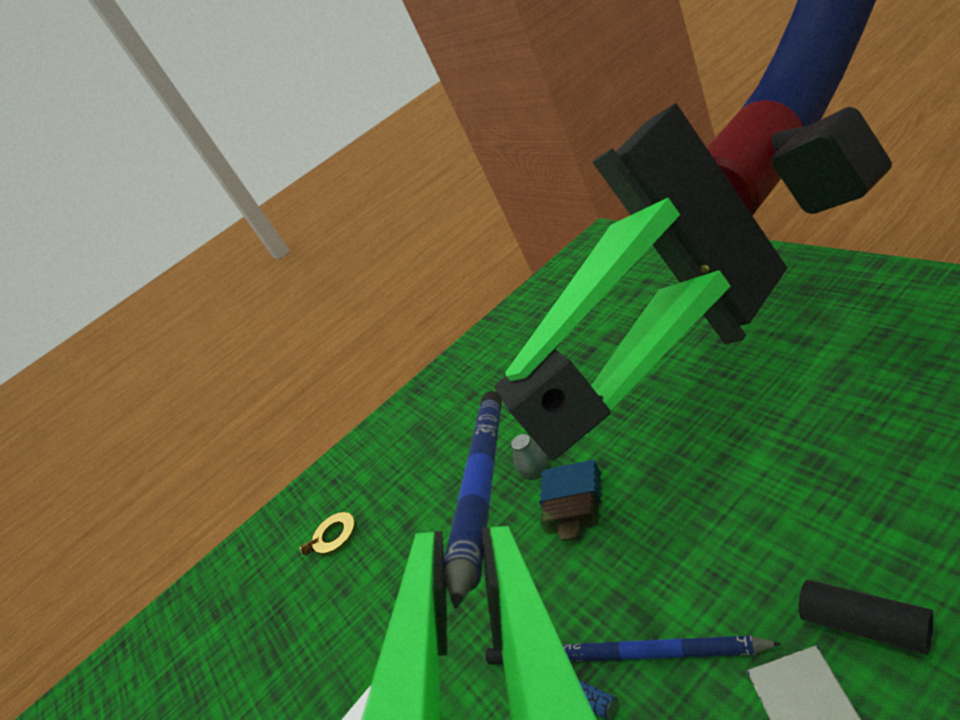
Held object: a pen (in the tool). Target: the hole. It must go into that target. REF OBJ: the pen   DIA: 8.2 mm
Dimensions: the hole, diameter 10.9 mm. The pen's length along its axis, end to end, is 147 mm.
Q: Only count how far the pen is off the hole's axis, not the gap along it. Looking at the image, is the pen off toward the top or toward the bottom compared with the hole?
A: It's off toward the top of the image.
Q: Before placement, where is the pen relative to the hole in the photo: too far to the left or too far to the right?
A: It's too far to the left.
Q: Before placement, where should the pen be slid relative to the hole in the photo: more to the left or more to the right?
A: It should be slid more to the right.
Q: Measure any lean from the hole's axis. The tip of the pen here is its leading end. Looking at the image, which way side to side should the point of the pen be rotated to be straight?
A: Left
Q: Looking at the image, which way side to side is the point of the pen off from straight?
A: Right
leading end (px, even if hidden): (491, 400)
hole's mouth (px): (554, 400)
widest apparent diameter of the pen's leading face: 15 px
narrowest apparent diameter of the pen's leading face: 15 px
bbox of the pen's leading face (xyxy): [483, 392, 499, 407]
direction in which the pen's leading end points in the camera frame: [0.06, -0.20, 0.98]
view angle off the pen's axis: 15°
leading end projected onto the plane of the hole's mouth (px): (488, 394)
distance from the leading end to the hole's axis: 28.2 mm
